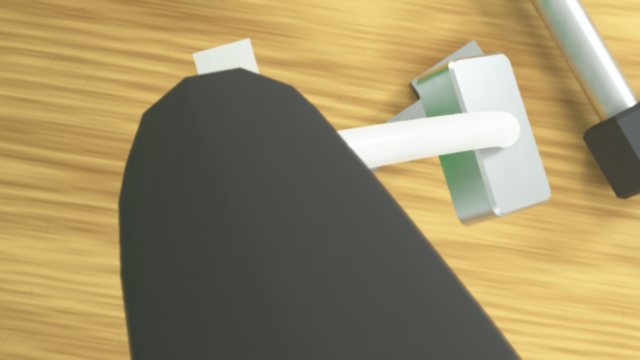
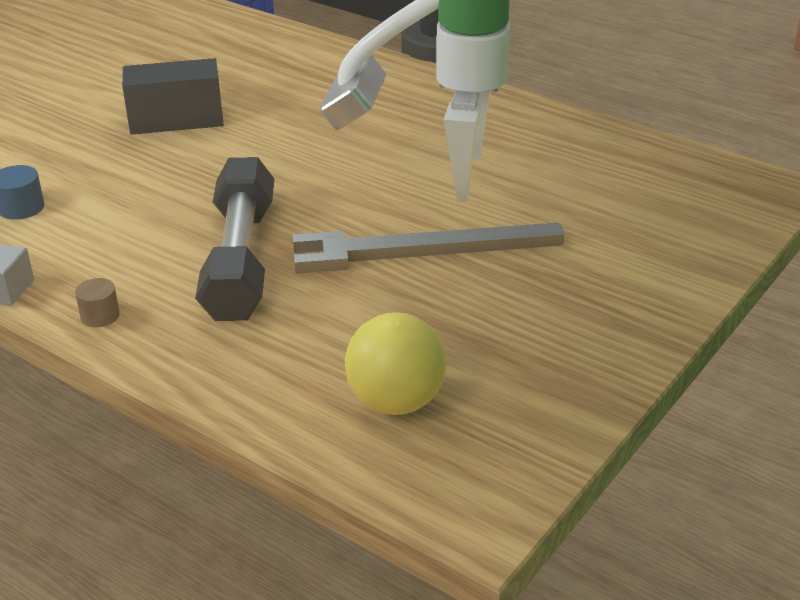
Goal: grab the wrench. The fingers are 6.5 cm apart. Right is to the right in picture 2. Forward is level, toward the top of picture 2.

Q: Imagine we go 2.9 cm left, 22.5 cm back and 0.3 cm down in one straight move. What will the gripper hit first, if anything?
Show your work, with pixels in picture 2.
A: Path of the gripper's tip: (469, 179) to (442, 352)
Height above the table: 7.0 cm to 6.6 cm
Nothing is in the way.
Answer: Nothing
